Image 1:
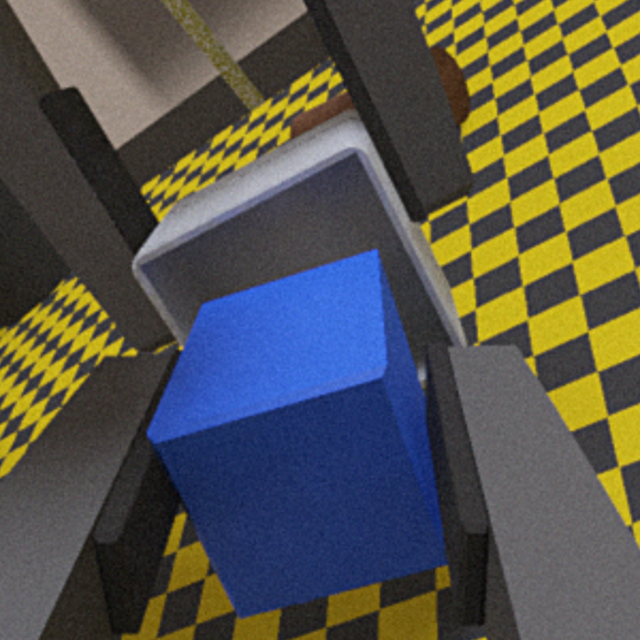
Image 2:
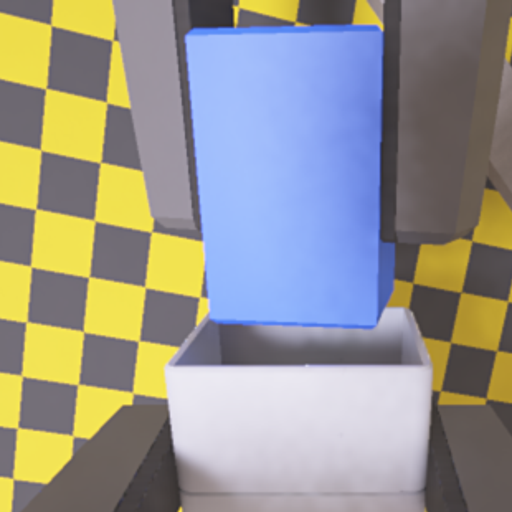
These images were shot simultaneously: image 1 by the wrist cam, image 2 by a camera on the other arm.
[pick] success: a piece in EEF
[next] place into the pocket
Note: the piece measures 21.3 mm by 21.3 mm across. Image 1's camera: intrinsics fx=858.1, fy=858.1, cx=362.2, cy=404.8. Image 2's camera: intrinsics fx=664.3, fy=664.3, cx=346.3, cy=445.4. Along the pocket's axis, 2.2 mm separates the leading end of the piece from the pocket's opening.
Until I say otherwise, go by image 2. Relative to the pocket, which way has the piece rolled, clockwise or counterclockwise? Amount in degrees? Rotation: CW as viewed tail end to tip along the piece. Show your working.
Across its tip, its midline runs from (241, 305) to (381, 311)
Matched to the pocket, that would run from (238, 308) to (381, 308)
So it's rolled about 9° clockwise
So: 9° clockwise
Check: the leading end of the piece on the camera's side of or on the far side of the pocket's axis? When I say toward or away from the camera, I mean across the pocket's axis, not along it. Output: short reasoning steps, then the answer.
Image 2: tip at (309, 308), pocket at (305, 332)
Image 1: tip at (319, 355), pocket at (305, 315)
Let g be the gap along the axis, d the offset away from image 2's camera, and s the offset to the right in image 2
s ≈ 0.7 mm
In image 2 it looks 3.3 mm out along the axis: 0.97 g + 0.26 d = 3.3
In image 1 it looks 2.3 mm across the axis (right is positive): 0.63 d - 0.78 s = 2.3
Solving: g = 2.2 mm, d = 4.5 mm
So: far side
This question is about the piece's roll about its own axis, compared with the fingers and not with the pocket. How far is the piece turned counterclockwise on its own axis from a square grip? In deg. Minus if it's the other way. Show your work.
Across its tip, its midline runs from (241, 305) to (381, 311)
Square in the fingers, that would run from (249, 301) to (375, 315)
So it's rolled about 16° counterclockwise
So: 16
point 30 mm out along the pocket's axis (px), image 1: (289, 438)
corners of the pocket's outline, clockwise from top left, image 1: (138, 266), (356, 151), (462, 361), (262, 453)
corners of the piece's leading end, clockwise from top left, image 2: (217, 323), (260, 291), (388, 295), (371, 329)
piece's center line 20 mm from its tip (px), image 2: (306, 151)
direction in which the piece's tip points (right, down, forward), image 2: [0.00, 0.91, 0.42]
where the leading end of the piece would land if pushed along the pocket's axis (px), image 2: (310, 324)
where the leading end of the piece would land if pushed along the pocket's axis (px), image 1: (320, 347)
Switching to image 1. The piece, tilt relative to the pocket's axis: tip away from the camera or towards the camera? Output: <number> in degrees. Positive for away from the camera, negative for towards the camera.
0
